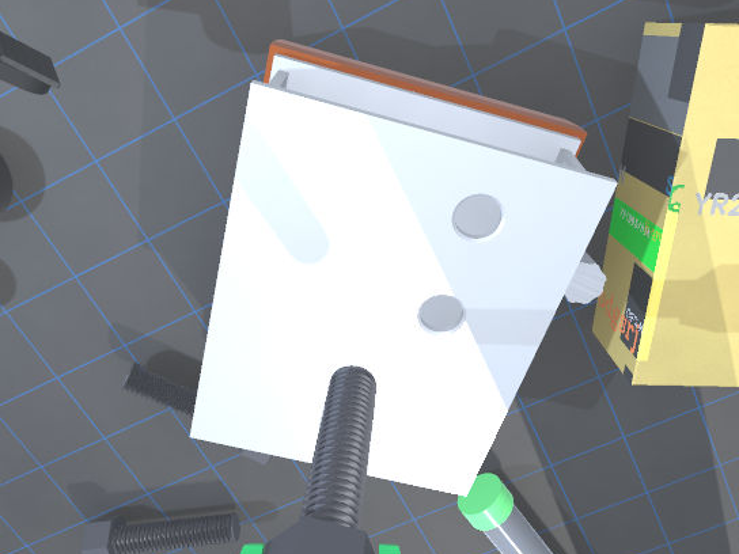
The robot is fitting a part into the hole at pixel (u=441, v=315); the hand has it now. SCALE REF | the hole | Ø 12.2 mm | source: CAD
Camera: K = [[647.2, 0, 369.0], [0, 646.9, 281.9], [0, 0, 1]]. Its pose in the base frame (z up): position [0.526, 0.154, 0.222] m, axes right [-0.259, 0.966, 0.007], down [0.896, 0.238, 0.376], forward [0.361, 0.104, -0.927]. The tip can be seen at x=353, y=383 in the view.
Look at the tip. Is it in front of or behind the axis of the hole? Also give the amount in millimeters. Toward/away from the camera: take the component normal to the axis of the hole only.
2 mm behind

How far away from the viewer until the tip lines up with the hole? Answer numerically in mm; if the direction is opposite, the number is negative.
-2

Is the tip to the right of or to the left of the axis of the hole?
left

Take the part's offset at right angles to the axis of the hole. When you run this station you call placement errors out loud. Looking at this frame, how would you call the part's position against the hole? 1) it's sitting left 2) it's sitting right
1

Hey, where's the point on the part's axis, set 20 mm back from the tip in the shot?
x=344, y=439

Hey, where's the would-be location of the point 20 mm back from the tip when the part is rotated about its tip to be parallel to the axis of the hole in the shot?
x=349, y=439

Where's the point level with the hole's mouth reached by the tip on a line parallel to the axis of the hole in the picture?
x=358, y=324

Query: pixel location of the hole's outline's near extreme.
x=441, y=297

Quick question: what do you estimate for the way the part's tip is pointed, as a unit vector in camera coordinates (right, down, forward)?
[0.08, -0.49, 0.87]

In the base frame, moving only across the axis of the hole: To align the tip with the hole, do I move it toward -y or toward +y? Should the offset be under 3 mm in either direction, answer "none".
+y

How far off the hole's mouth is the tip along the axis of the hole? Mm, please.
27 mm

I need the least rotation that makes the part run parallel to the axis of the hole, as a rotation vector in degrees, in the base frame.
[-3, -1, 0]

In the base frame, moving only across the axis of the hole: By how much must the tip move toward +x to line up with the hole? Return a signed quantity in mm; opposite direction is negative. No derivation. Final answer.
-9

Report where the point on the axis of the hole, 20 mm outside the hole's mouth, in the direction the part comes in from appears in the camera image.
x=447, y=357

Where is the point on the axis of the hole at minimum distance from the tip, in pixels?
x=449, y=374

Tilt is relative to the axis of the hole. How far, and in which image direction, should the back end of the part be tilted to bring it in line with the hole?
3° to the right

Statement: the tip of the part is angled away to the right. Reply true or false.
true
